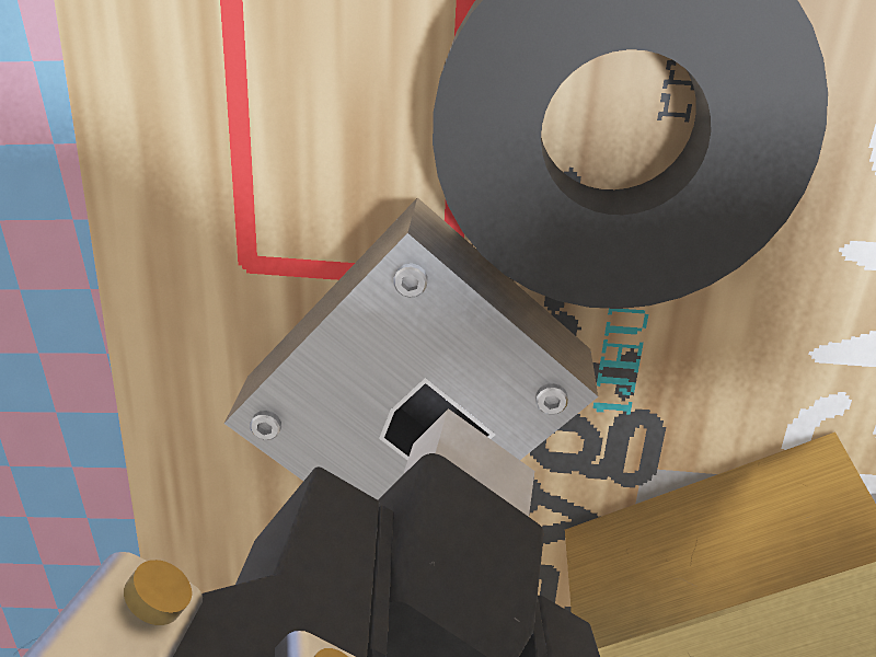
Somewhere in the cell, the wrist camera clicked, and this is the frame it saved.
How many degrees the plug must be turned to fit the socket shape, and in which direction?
5° clockwise
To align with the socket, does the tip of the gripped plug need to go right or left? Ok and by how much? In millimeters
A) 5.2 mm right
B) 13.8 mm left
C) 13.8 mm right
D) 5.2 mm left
D
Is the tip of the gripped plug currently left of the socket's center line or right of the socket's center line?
right
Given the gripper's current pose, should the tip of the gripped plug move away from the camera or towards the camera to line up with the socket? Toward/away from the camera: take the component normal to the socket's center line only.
away
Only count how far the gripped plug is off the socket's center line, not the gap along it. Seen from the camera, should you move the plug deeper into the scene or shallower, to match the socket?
Deeper
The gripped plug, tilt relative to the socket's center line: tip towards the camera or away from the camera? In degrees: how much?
towards, 3°
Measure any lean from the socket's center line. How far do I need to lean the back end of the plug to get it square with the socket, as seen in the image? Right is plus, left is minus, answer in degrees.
6°
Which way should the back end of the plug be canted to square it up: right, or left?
It should be canted right.
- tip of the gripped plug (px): (462, 467)
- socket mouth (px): (431, 432)
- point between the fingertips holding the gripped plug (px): (427, 585)
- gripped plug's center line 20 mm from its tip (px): (435, 576)
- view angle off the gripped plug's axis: 40°
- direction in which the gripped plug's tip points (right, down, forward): [0.18, -0.50, 0.84]
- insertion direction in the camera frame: [0.08, -0.48, 0.87]
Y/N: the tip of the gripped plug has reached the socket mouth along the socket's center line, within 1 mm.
no
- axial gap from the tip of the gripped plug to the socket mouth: 30.9 mm
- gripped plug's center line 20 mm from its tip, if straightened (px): (453, 573)
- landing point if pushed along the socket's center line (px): (471, 353)
